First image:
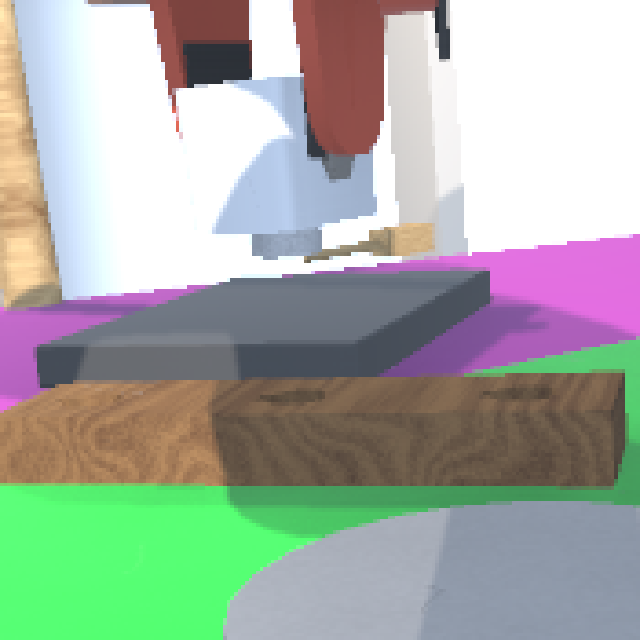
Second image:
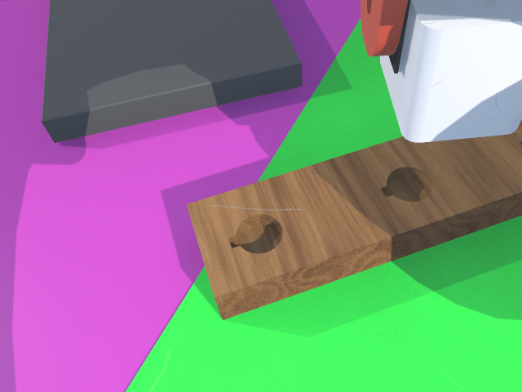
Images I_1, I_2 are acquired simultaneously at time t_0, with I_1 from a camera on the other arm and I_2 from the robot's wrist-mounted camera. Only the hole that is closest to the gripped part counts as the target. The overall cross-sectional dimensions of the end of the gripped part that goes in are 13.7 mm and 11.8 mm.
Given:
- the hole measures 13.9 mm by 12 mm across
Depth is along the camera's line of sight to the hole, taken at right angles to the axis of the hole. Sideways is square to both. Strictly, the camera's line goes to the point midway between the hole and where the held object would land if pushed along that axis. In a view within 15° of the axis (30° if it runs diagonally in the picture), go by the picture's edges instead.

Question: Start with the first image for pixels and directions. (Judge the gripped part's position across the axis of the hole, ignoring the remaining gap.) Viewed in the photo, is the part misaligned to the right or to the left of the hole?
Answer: Right
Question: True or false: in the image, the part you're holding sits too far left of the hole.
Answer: False
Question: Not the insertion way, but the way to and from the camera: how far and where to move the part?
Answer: 1.4 mm farther from the camera
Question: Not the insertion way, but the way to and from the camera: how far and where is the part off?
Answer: 1.4 mm too close to the camera
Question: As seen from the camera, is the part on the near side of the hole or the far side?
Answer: near
